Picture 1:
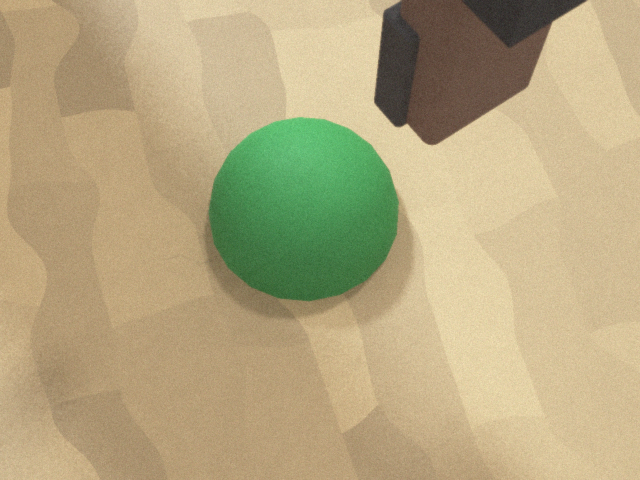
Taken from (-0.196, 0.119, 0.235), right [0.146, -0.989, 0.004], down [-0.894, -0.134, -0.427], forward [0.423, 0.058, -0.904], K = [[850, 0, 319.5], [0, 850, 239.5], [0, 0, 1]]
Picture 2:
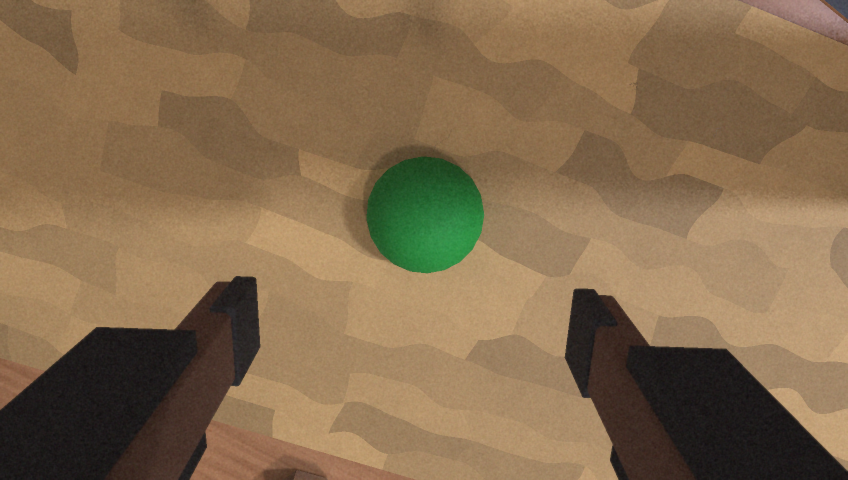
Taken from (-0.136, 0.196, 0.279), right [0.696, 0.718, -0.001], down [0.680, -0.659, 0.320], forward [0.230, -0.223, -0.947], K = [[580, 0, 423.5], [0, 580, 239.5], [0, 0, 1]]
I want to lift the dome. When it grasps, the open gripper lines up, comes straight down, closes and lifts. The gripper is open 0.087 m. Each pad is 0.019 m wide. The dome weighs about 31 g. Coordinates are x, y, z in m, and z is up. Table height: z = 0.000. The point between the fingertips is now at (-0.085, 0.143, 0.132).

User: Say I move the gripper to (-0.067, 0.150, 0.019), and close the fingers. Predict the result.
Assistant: It slips out of the fingers as they lift.

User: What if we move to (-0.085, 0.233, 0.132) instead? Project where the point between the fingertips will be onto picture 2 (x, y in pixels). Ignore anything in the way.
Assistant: (675, 88)

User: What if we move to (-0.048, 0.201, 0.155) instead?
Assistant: (697, 310)

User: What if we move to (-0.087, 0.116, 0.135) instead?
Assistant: (341, 378)

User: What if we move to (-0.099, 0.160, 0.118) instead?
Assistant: (422, 231)

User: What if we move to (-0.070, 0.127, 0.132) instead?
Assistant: (411, 386)

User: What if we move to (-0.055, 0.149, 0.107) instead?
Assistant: (491, 333)

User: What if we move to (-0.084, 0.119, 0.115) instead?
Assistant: (362, 345)

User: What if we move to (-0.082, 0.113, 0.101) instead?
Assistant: (359, 340)
